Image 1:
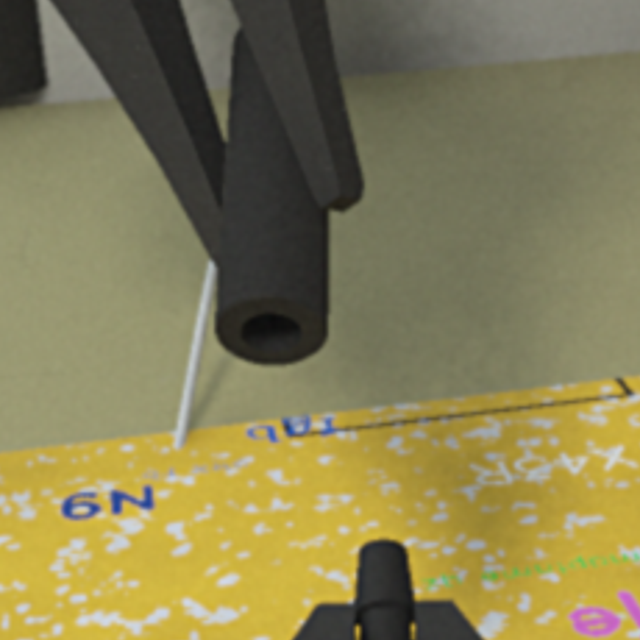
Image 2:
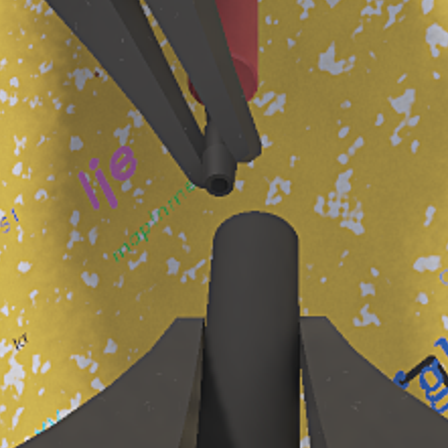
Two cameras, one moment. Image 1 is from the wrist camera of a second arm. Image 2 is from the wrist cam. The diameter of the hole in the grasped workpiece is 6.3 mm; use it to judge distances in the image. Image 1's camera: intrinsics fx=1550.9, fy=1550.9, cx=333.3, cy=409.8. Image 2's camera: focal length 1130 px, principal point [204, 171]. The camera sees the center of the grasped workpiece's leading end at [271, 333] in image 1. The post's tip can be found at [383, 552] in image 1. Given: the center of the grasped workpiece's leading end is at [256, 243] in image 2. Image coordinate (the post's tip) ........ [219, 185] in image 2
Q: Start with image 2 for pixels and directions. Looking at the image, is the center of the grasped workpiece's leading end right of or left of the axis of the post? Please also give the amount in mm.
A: right, 5.4 mm
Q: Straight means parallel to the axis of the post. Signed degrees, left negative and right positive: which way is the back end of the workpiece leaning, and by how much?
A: -2°
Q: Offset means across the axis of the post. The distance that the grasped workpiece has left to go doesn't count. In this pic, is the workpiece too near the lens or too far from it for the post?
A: Too near
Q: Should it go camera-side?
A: No.
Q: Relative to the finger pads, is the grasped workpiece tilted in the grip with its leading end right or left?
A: right
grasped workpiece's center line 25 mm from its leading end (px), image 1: [278, 155]
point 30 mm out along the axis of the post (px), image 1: [375, 308]
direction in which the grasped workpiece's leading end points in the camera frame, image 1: [-0.01, 0.81, -0.59]
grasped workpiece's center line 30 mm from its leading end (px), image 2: [248, 416]
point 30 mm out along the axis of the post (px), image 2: [214, 323]
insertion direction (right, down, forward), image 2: [0.03, -0.61, 0.79]
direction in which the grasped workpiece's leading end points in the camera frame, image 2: [0.06, -0.60, 0.80]
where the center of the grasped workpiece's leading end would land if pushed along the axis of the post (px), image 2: [255, 136]
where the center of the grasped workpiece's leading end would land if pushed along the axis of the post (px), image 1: [266, 536]
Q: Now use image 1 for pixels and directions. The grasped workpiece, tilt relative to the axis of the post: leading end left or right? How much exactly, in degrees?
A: left, 1°
